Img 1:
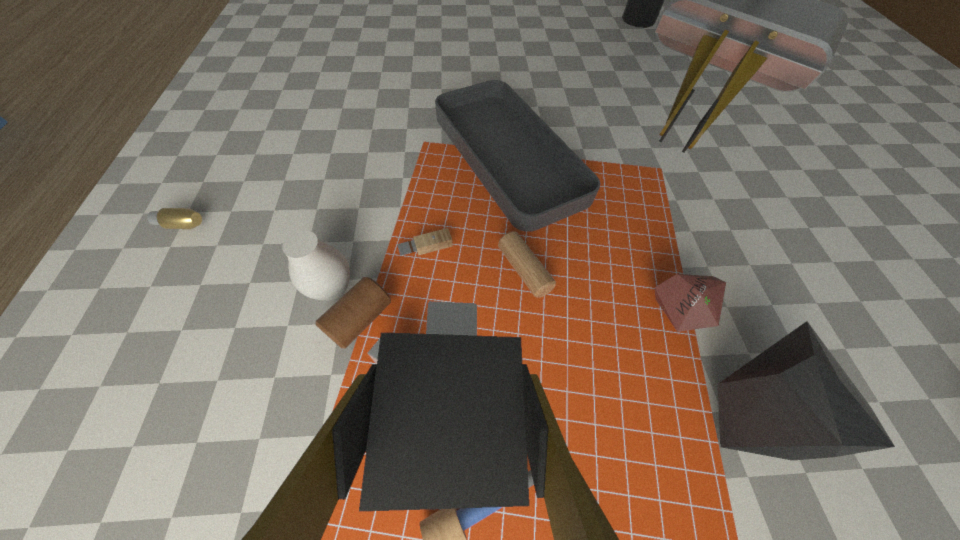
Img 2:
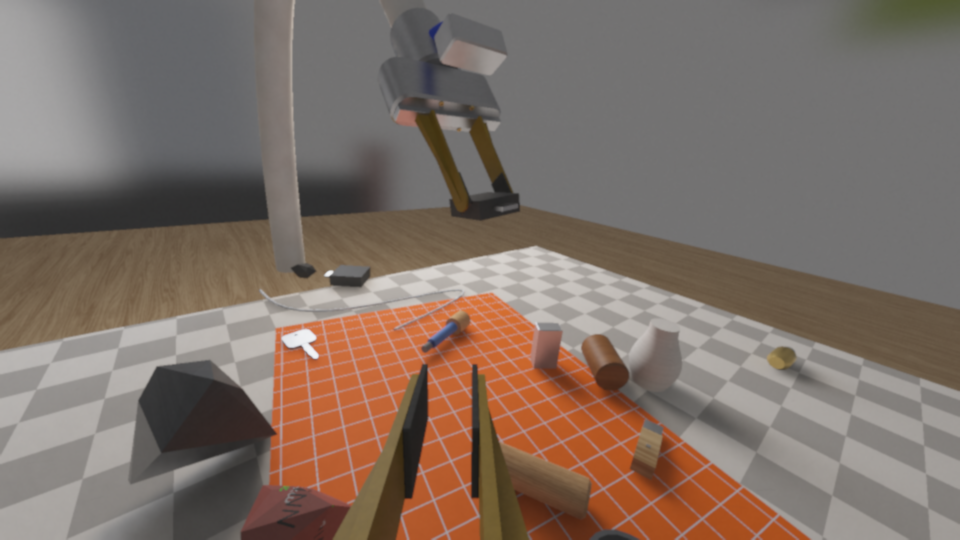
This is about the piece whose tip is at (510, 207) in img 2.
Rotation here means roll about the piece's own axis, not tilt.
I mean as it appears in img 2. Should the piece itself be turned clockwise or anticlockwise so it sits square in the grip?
clockwise
